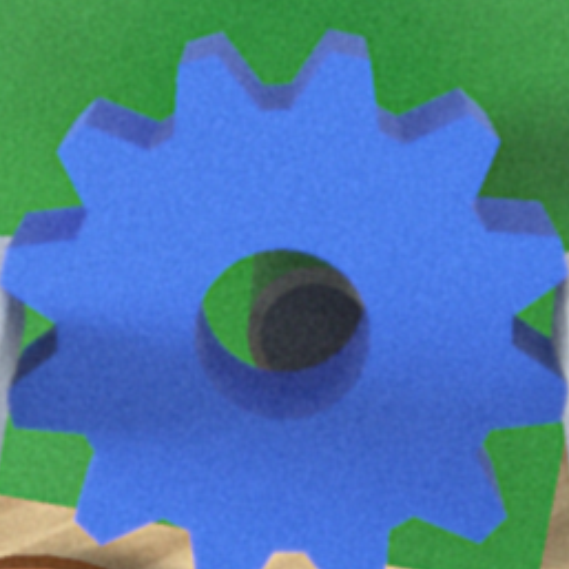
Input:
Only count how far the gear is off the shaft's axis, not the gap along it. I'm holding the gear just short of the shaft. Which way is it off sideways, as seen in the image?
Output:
Left.

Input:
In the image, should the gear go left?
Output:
No

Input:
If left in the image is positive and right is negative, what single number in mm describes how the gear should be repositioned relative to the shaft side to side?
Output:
-3 mm

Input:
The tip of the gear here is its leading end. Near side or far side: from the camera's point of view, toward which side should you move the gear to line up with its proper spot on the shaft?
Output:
Far side

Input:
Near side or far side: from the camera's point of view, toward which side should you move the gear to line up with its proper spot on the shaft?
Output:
Far side
